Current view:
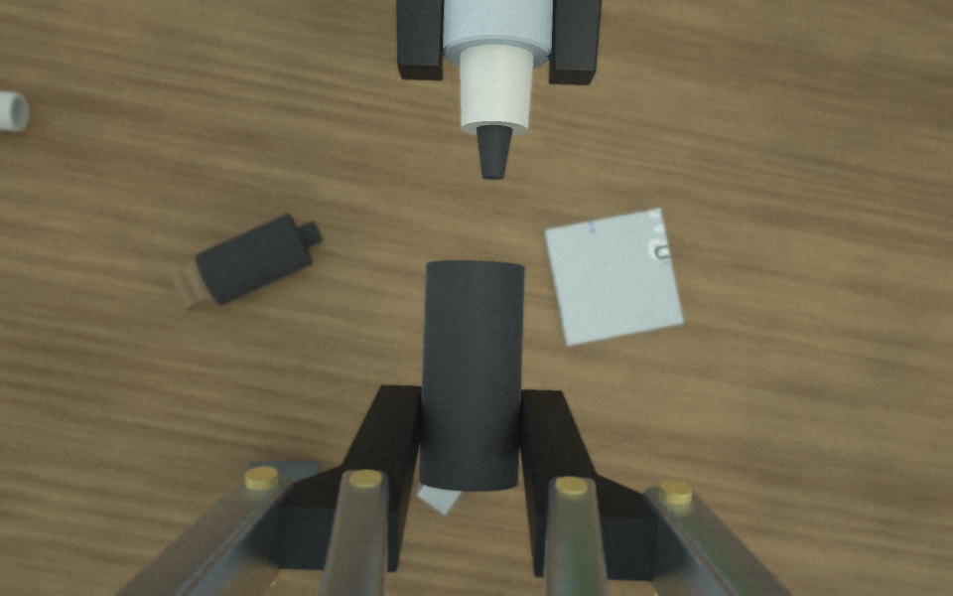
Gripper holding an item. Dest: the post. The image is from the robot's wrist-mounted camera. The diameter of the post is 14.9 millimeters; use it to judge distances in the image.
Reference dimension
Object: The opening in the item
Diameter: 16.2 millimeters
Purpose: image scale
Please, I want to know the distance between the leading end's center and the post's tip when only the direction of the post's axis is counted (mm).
18 mm

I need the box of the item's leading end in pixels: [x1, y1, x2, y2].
[426, 260, 524, 268]

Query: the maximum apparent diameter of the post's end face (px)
22 px

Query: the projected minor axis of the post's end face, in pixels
4 px

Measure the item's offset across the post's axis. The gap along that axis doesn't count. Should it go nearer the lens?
No

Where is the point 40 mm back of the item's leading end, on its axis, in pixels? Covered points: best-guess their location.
(469, 467)

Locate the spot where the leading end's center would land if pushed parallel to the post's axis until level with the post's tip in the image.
(478, 175)

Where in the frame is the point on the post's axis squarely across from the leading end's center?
(490, 265)

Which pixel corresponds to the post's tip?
(492, 177)

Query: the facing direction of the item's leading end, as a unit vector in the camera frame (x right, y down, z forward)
[0.03, -1.00, 0.04]

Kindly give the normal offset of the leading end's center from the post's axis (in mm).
3 mm
